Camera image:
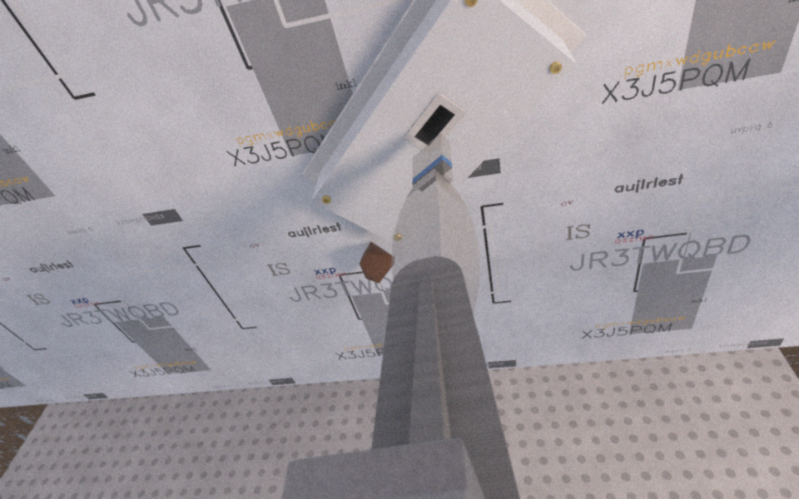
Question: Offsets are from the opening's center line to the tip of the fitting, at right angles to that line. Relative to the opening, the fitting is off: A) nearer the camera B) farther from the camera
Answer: B
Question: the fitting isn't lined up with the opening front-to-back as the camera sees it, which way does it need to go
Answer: forward, toward the camera
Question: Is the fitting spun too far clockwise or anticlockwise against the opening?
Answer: clockwise
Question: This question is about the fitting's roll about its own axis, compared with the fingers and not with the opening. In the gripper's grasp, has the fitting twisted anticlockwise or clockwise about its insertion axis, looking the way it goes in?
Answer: Anticlockwise
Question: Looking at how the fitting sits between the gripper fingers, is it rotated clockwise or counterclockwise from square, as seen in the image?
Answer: Counterclockwise
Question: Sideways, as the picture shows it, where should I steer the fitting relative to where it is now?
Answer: Further right
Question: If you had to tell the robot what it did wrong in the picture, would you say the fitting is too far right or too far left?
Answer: I'd say it's too far left.
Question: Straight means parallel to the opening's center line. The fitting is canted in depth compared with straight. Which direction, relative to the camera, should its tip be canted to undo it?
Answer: Away from the camera
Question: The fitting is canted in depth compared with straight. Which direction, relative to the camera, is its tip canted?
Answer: Toward the camera
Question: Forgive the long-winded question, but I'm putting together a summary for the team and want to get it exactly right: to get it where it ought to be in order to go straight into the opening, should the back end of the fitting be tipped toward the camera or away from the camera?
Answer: Toward
